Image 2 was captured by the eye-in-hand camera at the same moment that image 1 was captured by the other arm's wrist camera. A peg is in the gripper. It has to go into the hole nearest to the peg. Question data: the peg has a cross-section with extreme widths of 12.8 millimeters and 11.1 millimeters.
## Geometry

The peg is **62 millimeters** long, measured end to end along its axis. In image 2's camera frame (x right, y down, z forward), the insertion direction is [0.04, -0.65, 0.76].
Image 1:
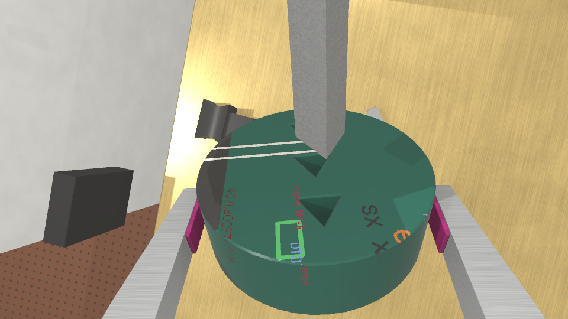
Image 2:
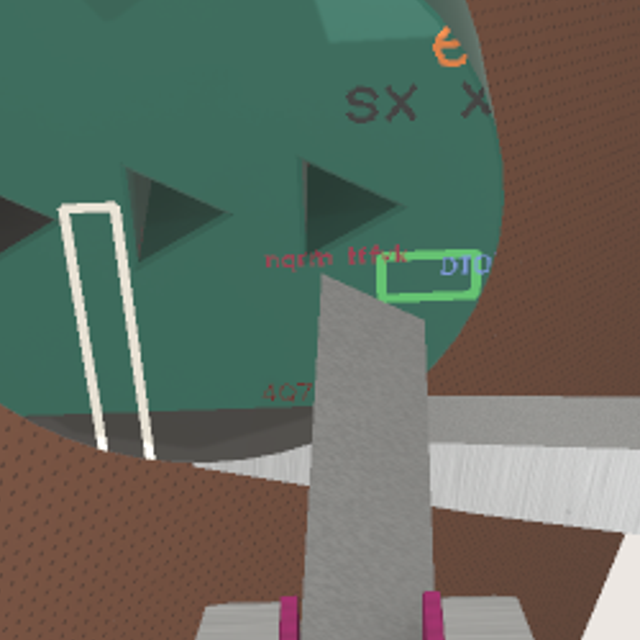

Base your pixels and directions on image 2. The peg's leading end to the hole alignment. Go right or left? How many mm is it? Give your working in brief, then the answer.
Tip at [357, 318], hole at [335, 210]
Gap along the axis ≈ 24.0 mm
Pushed straight in, it lands at [353, 208]
Its miss has a component of 17.5 px right
Scale that way ≈ 8.13 px/mm
Offset = 17.5 / 8.13 = 2.2 mm
So: Left, 2.2 mm
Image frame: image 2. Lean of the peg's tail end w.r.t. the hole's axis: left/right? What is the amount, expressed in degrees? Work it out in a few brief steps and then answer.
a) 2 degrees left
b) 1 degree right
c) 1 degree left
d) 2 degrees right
Tip at [357, 318]
30 mm back along its center line: [353, 496]
If it were straight, that would be at [364, 496]
The difference has a component of 11.7 px left
At about 10.47 px/mm, that's 11.7 / 10.47 = 1.1 mm
Its tail end leans asin(1.1 / 30) = 2° that way, so its tip points right
So: a
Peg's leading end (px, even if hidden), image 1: [322, 144]
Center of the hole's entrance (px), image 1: [320, 205]
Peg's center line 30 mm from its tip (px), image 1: [320, 19]
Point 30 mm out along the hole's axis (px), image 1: [320, 119]
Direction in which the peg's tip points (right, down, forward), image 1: [0.06, 0.81, 0.59]
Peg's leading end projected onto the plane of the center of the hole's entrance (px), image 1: [322, 210]
